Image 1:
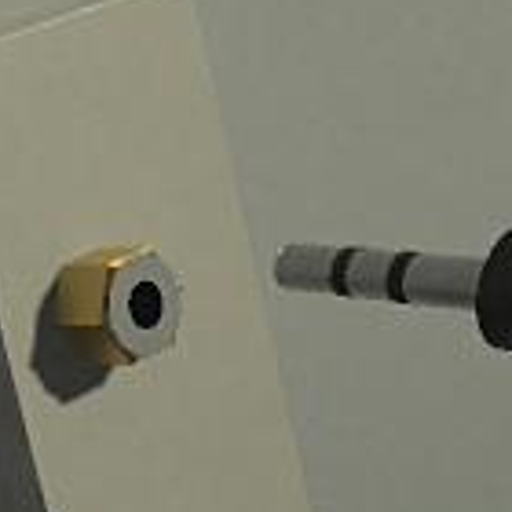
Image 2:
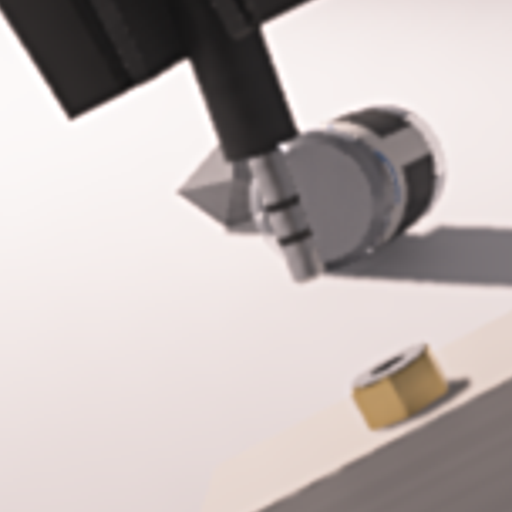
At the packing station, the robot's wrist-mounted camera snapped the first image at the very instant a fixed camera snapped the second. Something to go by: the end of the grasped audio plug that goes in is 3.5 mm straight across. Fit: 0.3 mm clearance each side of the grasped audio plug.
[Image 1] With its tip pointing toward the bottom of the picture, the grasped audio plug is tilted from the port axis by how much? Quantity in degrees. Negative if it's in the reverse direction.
-8
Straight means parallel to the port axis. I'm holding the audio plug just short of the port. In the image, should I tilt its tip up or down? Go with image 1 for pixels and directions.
Down
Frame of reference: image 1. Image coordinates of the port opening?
(145, 305)
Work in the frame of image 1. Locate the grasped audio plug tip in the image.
(283, 265)
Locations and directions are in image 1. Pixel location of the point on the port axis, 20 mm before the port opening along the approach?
(425, 299)
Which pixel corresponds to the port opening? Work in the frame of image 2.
(388, 365)
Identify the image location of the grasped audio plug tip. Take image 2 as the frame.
(310, 279)
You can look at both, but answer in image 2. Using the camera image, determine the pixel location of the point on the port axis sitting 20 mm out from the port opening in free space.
(293, 189)
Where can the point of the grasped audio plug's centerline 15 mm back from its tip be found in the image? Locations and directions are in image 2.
(259, 138)
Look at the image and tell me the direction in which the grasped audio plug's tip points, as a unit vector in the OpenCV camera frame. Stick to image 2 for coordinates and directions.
[0.33, 0.94, 0.11]
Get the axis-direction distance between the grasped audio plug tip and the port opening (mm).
11.2
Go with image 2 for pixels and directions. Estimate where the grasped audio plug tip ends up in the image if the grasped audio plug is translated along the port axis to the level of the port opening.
(363, 377)
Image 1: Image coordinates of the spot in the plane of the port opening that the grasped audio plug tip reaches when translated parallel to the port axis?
(140, 271)
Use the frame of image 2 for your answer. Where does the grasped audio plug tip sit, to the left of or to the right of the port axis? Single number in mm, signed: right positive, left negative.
-2.7
